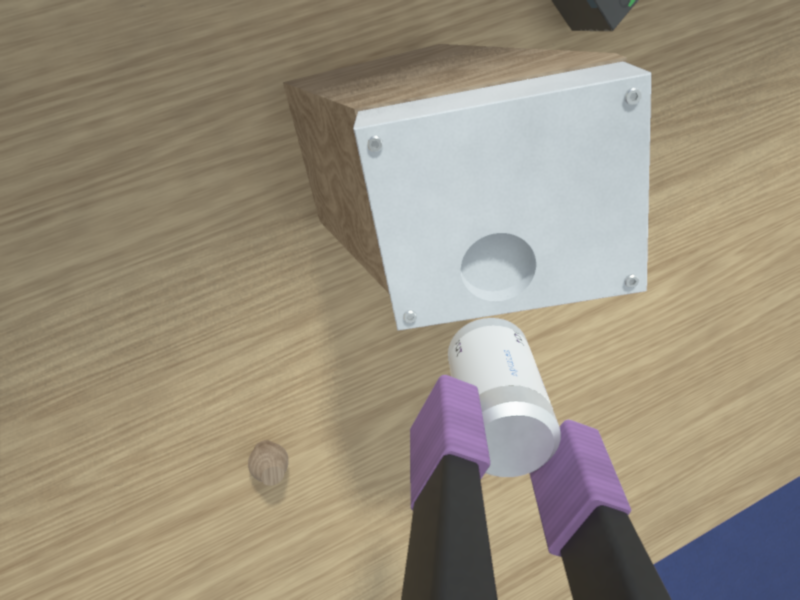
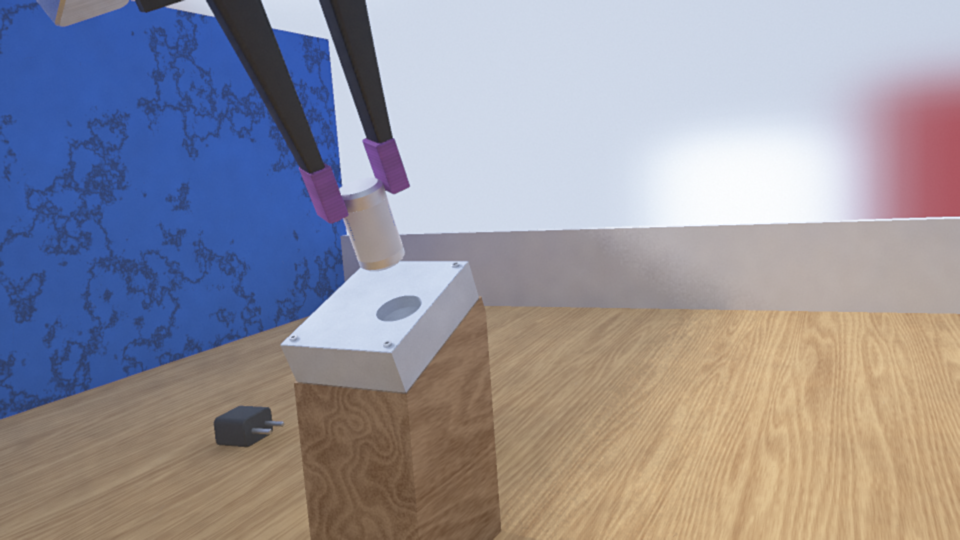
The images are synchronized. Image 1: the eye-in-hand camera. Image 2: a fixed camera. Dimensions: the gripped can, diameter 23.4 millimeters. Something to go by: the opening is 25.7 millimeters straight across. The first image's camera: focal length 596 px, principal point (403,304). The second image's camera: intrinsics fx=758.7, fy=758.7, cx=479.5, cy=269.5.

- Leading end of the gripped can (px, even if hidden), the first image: (486,348)
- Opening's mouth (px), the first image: (498,268)
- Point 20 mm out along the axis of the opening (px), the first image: (507,296)
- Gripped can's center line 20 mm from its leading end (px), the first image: (497,389)
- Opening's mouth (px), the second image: (398,308)
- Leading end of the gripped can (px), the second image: (383,261)
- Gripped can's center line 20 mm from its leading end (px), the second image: (371,226)
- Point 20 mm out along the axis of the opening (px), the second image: (387,276)
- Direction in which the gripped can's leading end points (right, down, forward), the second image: [0.23, 0.86, 0.44]
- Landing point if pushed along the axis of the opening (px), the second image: (403,318)
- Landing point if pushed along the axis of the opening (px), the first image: (473,294)
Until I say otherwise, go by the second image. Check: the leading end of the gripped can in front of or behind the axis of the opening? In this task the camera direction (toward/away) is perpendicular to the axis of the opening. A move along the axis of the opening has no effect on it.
In front
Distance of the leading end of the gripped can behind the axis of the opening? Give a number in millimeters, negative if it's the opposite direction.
-12.6
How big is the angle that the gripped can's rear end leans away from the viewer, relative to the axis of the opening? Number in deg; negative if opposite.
0
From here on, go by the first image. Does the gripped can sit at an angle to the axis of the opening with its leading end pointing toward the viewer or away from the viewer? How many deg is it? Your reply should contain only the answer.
0°
